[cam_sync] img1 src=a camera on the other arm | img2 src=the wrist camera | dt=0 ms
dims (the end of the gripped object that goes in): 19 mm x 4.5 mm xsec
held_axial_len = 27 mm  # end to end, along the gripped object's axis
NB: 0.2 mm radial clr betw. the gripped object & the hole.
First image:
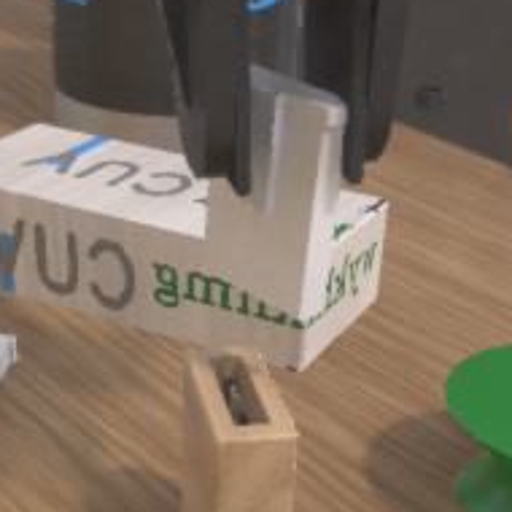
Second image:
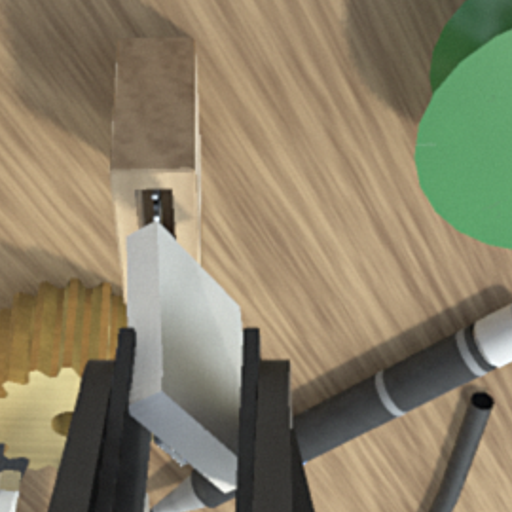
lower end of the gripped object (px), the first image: [260, 292]
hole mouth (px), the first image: [237, 388]
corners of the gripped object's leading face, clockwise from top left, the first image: [202, 270], [226, 264], [322, 314], [298, 322]
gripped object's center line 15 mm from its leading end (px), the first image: [272, 182]
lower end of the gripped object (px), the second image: [185, 271]
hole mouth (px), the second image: [158, 242]
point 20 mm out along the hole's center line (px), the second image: [155, 354]
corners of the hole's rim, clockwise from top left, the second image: [134, 189], [172, 188], [179, 291], [144, 292]
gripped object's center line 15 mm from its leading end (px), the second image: [190, 361]
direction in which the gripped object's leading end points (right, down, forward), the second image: [-0.10, -0.75, 0.65]
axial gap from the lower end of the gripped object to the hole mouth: 11 mm
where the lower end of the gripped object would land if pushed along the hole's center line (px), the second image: [185, 210]
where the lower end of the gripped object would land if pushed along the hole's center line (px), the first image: [256, 366]

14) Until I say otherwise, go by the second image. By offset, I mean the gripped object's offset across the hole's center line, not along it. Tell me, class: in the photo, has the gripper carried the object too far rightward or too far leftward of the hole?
It has carried it too far rightward.

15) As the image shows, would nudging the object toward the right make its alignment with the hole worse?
Yes

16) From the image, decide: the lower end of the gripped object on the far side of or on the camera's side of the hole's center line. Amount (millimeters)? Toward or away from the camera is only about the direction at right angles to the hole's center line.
6 mm to the camera's side

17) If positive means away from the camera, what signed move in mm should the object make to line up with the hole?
+6 mm

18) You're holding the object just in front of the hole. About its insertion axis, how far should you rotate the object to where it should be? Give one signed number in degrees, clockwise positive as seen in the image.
+31°

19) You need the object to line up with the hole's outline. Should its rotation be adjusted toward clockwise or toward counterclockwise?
It should be adjusted toward clockwise.

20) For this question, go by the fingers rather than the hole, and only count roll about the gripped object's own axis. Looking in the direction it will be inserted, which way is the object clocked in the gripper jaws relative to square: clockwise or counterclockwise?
Counterclockwise

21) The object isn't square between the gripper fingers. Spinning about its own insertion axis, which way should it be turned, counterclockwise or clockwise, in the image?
clockwise

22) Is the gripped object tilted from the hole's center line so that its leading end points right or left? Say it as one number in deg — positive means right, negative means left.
-3

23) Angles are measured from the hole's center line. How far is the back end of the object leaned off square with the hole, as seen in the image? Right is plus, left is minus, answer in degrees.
3°
